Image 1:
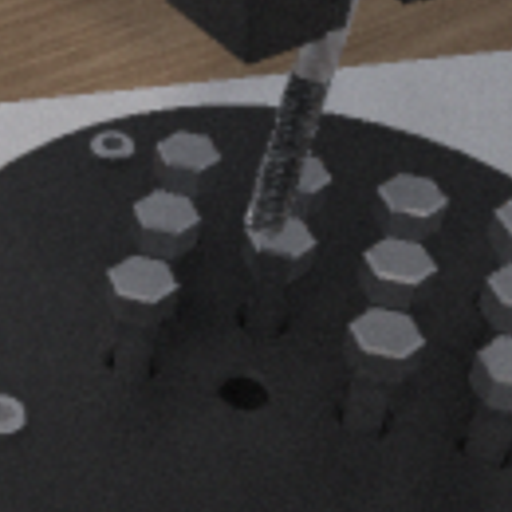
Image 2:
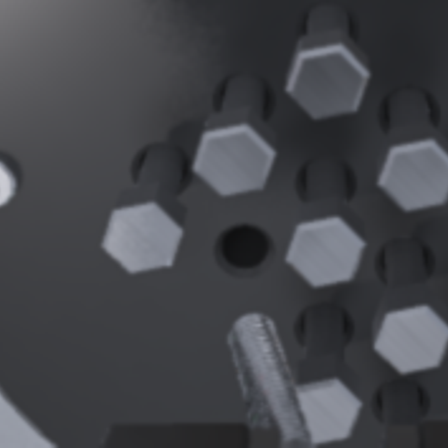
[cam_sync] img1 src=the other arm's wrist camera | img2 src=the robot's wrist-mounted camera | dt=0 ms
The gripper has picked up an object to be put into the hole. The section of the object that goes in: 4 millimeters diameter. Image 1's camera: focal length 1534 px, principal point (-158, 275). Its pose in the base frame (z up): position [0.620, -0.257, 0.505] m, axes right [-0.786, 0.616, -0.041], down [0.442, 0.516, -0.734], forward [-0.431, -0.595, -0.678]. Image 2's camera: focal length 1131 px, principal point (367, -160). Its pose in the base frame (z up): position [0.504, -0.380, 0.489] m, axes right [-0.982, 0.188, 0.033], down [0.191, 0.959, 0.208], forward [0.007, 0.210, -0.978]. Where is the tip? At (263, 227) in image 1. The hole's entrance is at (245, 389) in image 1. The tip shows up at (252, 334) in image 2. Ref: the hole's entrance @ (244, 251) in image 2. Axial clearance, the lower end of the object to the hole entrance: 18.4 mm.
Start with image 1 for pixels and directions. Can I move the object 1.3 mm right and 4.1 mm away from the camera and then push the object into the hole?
Not yet. That move goes the wrong way. Tilt the object's tail end 6° left and 13° towards the camera, pivoting on its tip. Move the object 1.3 mm right and 4.1 mm towards the camera. Then guide it straight in.

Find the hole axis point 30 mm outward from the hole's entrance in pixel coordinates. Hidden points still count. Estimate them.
(290, 161)

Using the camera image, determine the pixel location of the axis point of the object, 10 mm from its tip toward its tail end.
(292, 136)

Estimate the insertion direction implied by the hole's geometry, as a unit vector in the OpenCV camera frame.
[0.04, 0.73, 0.68]

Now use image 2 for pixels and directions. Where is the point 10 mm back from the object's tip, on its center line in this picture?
(273, 407)

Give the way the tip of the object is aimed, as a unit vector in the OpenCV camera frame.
[-0.26, -0.12, 0.96]

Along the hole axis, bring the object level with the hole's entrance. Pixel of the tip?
(264, 216)

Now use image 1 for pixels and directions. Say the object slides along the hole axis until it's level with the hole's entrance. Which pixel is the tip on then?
(238, 359)

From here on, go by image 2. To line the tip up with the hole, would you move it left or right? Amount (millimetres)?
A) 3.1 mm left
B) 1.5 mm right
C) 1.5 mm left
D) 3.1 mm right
C

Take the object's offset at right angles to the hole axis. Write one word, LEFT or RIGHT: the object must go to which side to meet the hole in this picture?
LEFT
